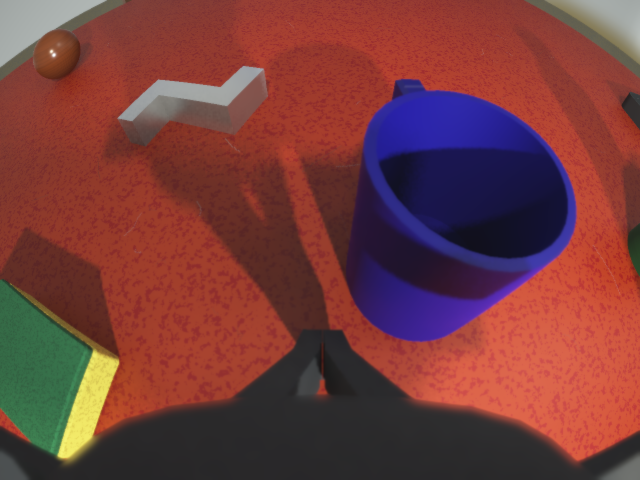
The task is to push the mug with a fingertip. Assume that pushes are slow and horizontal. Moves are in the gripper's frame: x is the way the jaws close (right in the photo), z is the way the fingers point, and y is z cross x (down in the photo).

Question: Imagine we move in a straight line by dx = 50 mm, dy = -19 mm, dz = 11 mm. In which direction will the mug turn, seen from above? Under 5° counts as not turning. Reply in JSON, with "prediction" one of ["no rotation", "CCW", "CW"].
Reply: {"prediction": "CCW"}

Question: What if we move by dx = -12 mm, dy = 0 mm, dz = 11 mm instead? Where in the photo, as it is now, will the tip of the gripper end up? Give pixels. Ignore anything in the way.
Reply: [295, 338]
